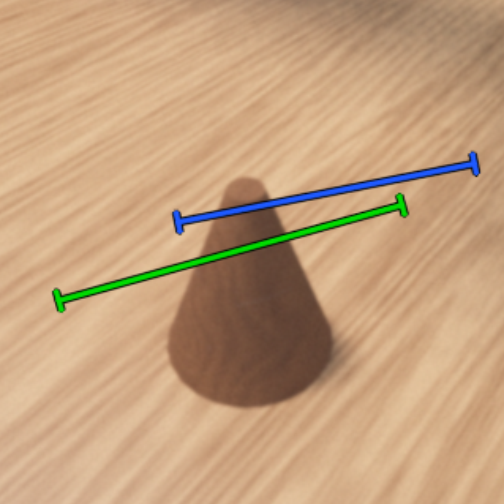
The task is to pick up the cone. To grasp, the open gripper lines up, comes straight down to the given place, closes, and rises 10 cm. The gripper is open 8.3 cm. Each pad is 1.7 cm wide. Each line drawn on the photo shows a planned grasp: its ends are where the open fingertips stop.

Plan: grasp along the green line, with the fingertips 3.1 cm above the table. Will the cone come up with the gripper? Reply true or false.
true
